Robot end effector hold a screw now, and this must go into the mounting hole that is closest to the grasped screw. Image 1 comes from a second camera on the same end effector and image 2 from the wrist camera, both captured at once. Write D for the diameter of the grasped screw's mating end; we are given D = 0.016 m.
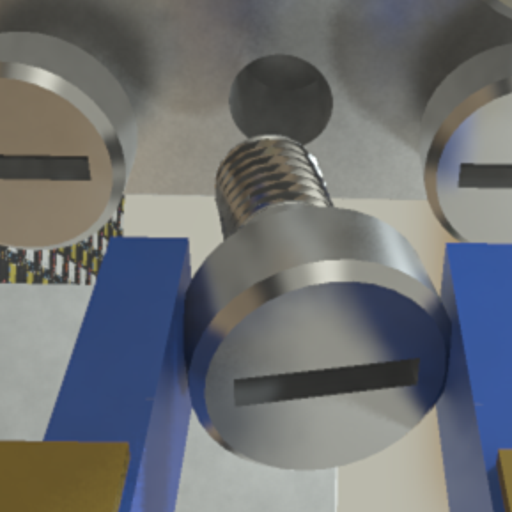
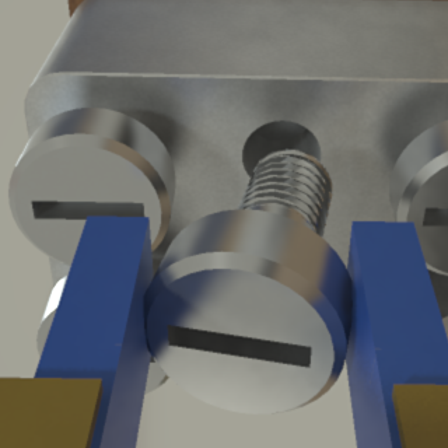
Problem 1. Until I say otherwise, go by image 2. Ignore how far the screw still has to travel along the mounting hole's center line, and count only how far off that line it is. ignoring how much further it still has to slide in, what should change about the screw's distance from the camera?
make it farther
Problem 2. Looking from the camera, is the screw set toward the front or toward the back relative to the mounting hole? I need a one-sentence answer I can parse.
It is set toward the front.
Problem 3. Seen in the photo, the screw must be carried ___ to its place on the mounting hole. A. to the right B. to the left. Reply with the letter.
B
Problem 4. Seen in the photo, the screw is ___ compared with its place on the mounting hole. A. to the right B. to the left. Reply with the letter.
A
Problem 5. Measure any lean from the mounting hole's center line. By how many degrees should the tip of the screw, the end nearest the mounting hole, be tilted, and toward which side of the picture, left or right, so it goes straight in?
11.5° to the left
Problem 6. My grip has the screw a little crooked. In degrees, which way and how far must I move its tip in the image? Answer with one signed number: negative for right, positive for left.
11.5°
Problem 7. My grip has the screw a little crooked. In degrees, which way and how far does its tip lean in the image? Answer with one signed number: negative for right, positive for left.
-11.5°
